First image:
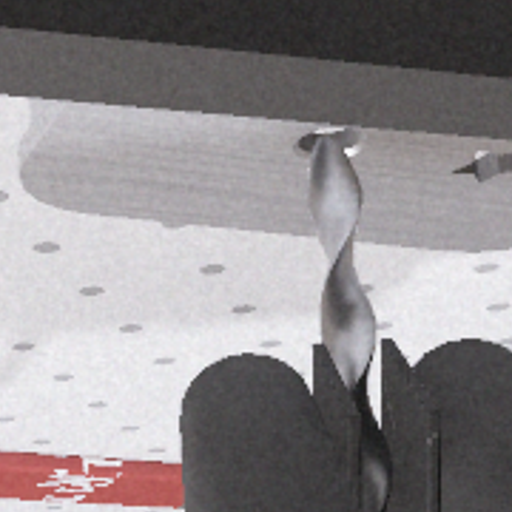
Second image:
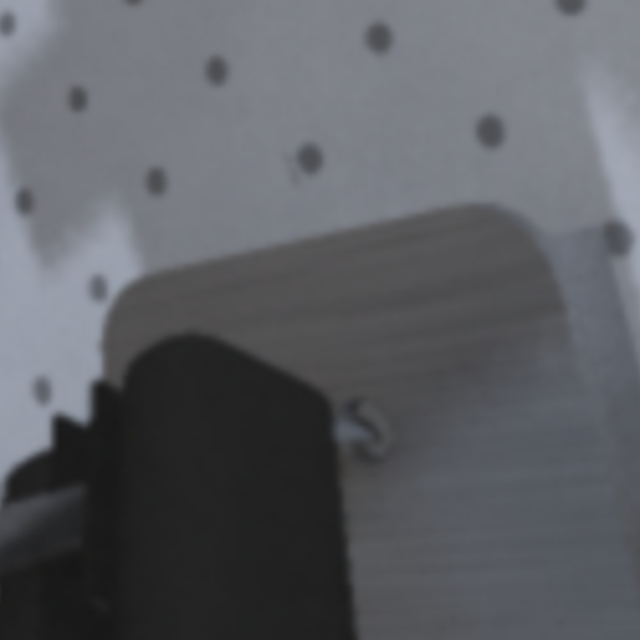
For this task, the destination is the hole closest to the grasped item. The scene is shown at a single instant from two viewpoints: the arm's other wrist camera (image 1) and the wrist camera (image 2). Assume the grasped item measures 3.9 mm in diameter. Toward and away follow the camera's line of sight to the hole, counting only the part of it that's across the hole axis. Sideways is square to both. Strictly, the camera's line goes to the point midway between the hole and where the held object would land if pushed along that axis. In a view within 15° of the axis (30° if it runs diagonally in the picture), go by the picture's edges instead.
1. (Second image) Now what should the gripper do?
It's lined up and straight, so guide it straight in.
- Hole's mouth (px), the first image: [330, 144]
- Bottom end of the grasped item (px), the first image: [329, 148]
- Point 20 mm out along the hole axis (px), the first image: [359, 415]
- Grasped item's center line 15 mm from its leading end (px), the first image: [350, 348]
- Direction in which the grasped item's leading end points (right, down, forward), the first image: [-0.05, -0.96, 0.28]
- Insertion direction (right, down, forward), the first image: [-0.05, -0.96, 0.28]
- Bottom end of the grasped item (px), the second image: [362, 428]
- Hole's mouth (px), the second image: [364, 431]
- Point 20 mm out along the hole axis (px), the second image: [200, 483]
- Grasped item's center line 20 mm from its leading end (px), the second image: [198, 480]
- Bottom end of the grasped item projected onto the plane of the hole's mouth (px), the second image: [363, 428]
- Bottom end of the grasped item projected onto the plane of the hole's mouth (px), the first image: [329, 146]
